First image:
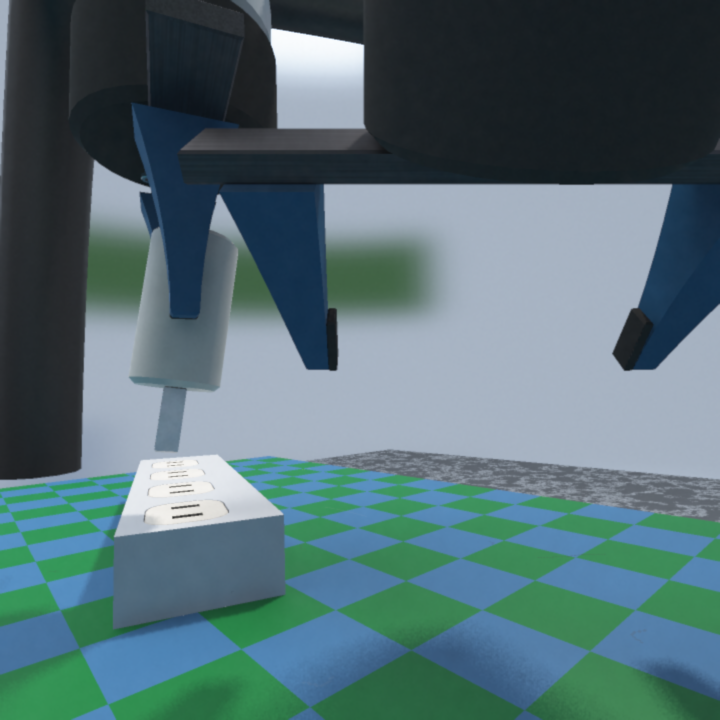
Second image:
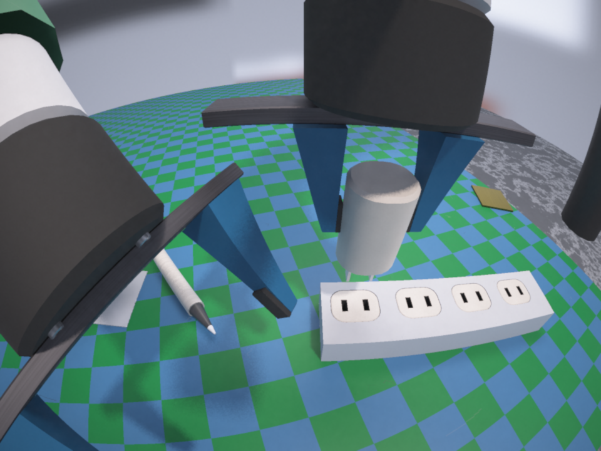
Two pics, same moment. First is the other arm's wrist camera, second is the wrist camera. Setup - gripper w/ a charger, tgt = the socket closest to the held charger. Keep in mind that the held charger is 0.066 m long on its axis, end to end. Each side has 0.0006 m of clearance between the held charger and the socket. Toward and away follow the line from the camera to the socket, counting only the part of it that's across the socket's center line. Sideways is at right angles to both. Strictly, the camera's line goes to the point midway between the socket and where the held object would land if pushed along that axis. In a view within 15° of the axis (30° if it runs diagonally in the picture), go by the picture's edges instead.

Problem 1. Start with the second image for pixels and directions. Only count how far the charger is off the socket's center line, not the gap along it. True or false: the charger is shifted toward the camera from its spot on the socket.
False
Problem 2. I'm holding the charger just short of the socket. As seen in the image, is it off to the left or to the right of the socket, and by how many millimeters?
To the left, 1.9 mm
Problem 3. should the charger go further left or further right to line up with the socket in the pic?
further right
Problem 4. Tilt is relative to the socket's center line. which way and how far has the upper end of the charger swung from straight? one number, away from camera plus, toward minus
-7°
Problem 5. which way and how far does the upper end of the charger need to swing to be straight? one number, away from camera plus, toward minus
+7°
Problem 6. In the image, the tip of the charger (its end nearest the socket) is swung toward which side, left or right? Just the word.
left
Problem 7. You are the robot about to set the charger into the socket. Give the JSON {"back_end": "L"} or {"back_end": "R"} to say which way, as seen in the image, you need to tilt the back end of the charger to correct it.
{"back_end": "L"}
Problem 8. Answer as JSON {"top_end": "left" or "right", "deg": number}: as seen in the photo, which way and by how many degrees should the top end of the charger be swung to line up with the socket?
{"top_end": "left", "deg": 3}
